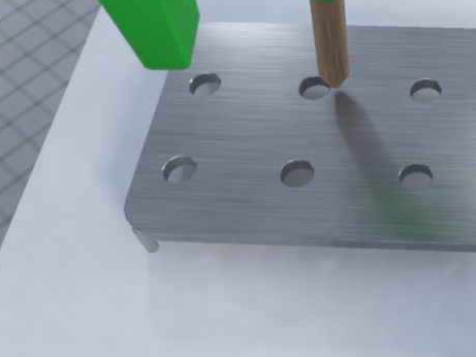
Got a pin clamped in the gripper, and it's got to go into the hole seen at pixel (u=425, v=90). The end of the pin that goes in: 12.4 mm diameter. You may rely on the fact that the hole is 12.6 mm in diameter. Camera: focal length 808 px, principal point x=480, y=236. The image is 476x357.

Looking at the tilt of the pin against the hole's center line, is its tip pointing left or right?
Left

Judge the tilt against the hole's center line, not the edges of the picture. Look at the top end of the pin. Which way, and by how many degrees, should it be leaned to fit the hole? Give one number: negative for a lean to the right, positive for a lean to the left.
+6°

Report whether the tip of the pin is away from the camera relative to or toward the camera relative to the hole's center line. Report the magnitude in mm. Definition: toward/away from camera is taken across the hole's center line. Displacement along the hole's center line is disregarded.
Away, 8.9 mm

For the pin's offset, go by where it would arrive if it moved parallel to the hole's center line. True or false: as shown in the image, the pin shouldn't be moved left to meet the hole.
True

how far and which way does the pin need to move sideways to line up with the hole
35.5 mm right
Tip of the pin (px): x=335, y=84
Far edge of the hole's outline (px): x=422, y=79
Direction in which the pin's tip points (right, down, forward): [-0.08, 0.54, 0.84]
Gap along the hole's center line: 2.5 mm
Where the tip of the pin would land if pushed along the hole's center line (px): x=336, y=88
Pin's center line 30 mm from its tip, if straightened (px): x=321, y=29
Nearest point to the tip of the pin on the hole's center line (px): x=424, y=86
